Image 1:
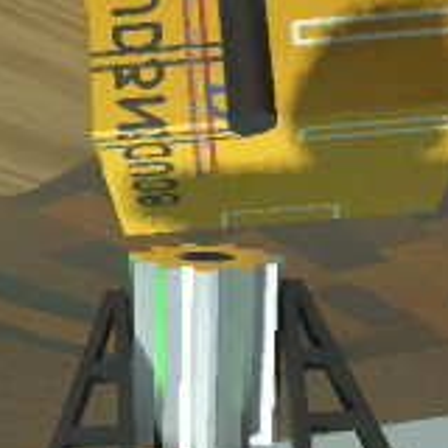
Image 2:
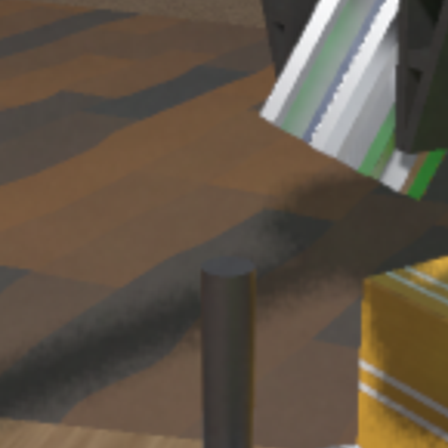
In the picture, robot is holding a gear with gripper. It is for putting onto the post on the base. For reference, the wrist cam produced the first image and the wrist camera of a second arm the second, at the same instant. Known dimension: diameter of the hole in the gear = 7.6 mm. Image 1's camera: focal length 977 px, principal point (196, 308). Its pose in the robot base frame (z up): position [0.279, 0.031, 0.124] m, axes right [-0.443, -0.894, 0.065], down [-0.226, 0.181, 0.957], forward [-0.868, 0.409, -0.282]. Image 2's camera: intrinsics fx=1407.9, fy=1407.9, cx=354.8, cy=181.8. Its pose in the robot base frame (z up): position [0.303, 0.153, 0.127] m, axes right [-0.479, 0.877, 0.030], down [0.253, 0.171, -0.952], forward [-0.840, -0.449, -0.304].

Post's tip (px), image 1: (252, 123)
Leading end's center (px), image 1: (206, 256)
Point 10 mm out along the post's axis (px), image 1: (259, 199)
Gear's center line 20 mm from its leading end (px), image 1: (203, 403)
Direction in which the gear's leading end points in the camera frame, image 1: [0.02, -0.97, -0.23]
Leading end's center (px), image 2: (339, 157)
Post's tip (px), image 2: (228, 266)
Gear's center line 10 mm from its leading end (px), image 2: (382, 78)
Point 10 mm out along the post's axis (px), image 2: (228, 183)
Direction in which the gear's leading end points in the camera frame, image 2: [-0.47, 0.88, 0.05]
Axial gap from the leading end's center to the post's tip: 13.2 mm
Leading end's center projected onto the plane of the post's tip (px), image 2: (336, 266)
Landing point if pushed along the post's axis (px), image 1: (199, 163)
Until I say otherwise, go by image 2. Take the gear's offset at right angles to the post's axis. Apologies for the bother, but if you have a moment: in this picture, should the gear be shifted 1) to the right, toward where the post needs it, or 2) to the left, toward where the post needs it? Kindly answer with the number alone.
2
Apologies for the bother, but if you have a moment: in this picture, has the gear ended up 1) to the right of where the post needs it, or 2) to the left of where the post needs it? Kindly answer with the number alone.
1
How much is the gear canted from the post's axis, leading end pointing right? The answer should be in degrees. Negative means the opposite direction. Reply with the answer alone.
-27
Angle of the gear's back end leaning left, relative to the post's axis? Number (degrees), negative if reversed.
-27
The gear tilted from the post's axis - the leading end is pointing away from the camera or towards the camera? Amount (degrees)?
Towards, 13°
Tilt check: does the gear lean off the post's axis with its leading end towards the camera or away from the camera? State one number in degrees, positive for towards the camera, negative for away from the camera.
13
